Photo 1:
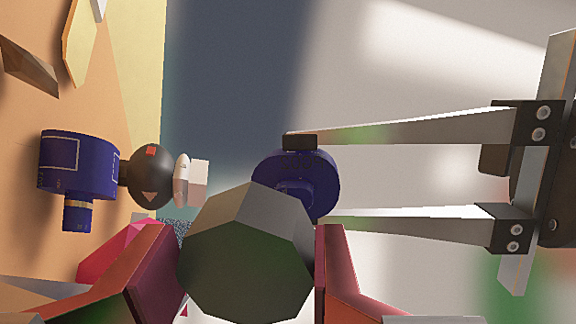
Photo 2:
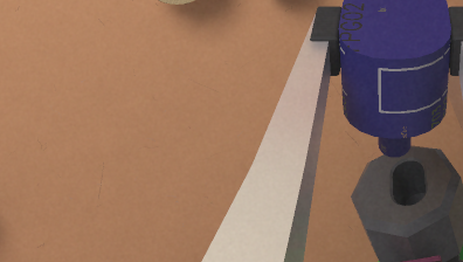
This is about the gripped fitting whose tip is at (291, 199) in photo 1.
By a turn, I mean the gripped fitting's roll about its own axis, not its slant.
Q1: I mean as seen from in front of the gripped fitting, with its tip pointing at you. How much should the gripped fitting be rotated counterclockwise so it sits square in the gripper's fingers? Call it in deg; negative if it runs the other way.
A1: 0.0
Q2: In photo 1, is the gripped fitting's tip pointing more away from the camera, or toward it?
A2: toward
